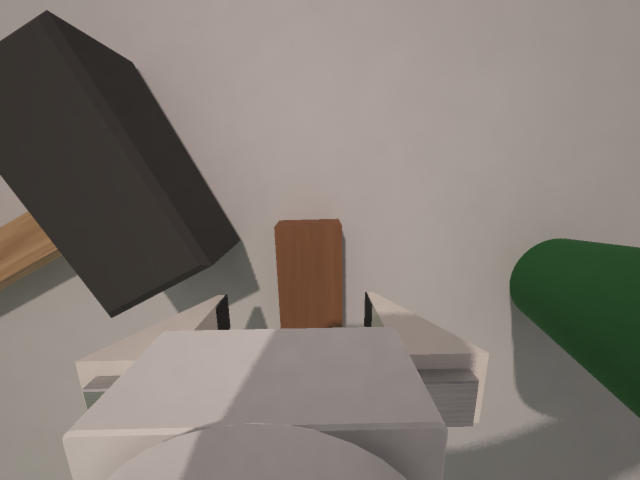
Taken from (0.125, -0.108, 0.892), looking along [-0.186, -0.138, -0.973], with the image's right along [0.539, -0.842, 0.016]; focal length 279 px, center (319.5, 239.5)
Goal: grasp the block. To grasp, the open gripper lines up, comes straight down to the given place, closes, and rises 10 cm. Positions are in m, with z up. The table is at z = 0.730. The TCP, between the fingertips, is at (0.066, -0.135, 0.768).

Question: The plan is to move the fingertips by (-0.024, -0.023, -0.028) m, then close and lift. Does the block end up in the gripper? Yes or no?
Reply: Yes

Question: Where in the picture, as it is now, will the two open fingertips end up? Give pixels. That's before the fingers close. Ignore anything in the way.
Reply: (257, 337) and (365, 335)

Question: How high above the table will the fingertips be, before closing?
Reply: 0.010 m

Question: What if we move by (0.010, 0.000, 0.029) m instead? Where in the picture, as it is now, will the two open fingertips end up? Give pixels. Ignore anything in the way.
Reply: (219, 326) and (392, 323)

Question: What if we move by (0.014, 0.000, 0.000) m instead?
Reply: (242, 289) and (380, 286)

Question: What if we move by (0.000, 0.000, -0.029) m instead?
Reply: (243, 287) and (355, 285)
